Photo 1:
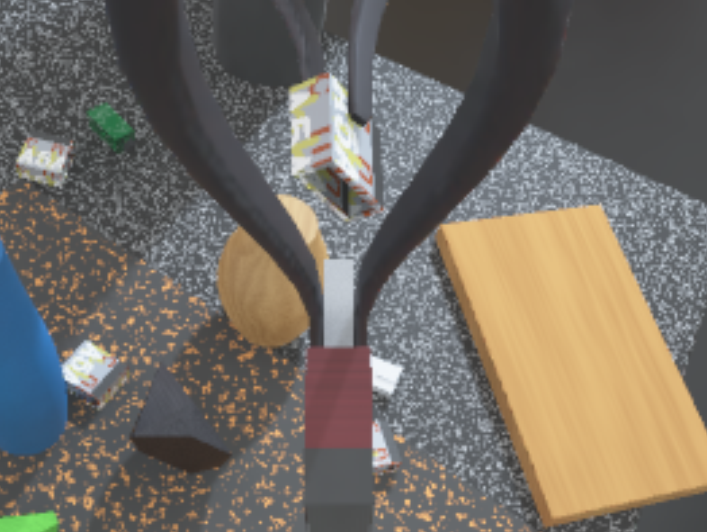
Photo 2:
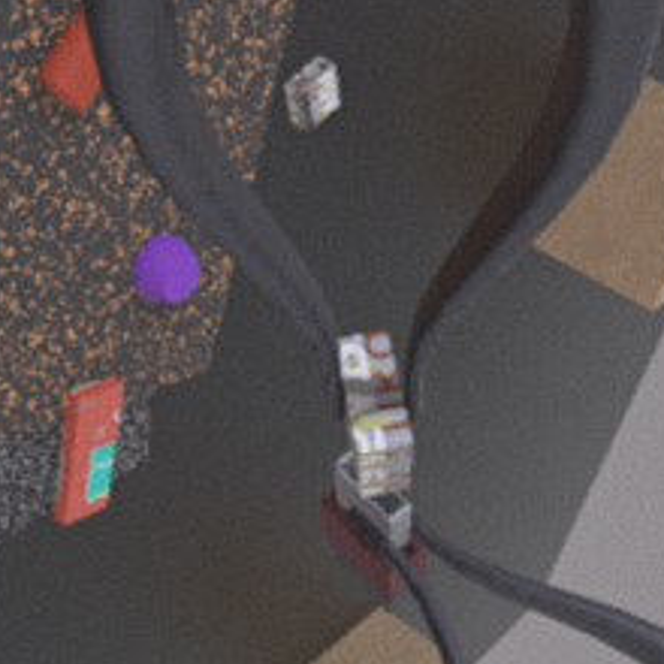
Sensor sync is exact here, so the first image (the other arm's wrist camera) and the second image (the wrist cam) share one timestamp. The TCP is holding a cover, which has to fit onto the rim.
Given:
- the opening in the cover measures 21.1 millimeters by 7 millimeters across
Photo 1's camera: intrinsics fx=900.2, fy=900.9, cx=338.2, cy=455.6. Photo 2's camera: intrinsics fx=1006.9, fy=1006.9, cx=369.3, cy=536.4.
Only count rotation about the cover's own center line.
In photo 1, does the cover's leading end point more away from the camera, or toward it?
toward
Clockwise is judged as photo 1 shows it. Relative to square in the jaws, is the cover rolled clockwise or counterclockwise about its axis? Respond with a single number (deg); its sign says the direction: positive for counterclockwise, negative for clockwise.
-11
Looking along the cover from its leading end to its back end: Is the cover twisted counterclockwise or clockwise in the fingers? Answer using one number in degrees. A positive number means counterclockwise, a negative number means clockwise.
-11
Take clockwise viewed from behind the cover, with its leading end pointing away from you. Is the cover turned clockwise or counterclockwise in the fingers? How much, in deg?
counterclockwise, 11 deg
